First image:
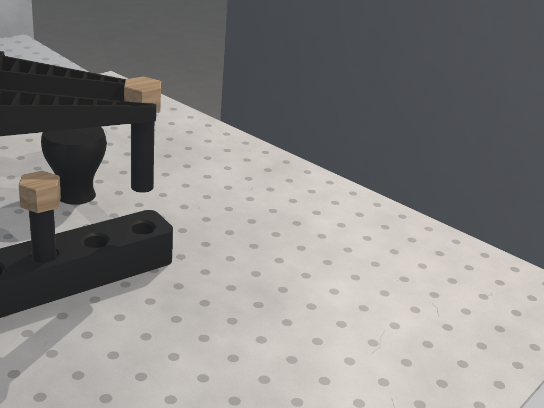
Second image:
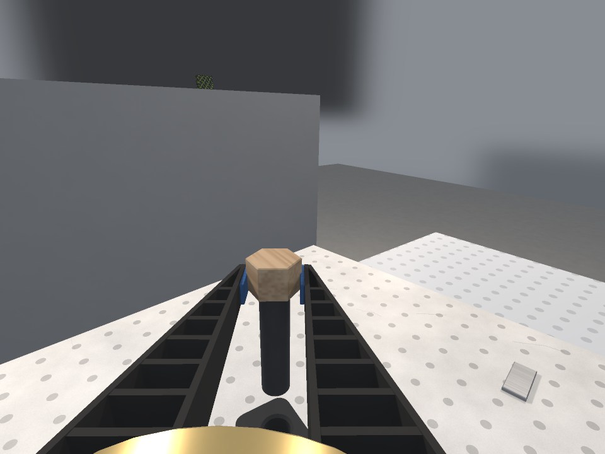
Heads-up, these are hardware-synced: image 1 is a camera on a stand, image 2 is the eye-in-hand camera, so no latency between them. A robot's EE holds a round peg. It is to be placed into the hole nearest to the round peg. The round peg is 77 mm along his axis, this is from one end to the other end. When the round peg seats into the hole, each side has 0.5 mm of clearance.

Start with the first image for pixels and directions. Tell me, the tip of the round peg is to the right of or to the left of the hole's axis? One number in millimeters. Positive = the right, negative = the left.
0
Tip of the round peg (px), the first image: (142, 187)
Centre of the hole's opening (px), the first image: (142, 227)
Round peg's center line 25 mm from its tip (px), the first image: (142, 155)
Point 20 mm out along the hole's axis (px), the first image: (142, 202)
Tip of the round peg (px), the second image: (275, 384)
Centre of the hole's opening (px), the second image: (276, 428)
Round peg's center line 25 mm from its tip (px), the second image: (275, 347)
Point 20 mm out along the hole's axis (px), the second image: (276, 402)
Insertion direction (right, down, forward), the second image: [-0.01, 0.94, 0.33]
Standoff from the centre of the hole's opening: 33 mm
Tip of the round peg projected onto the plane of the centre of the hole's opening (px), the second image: (276, 428)
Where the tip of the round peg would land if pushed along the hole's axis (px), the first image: (142, 227)
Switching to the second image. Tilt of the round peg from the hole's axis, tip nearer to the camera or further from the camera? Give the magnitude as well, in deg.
0.0°
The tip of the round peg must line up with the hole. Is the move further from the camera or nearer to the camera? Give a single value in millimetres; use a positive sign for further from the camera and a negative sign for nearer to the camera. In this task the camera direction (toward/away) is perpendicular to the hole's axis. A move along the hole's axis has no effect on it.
0
